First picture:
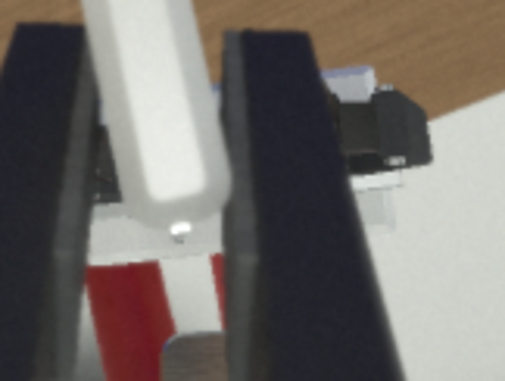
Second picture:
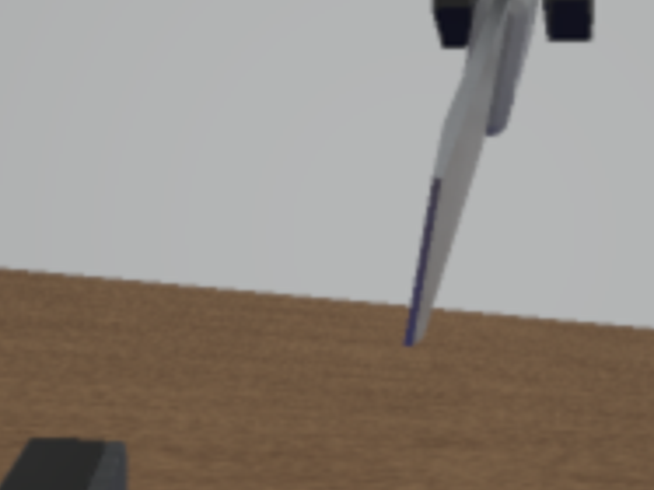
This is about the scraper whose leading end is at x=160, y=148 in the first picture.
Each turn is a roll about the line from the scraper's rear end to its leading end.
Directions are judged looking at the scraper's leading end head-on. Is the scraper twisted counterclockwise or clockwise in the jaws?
Clockwise
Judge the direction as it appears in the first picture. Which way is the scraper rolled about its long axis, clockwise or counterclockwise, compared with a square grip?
Counterclockwise
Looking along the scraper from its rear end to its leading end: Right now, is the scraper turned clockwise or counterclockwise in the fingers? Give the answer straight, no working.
Counterclockwise
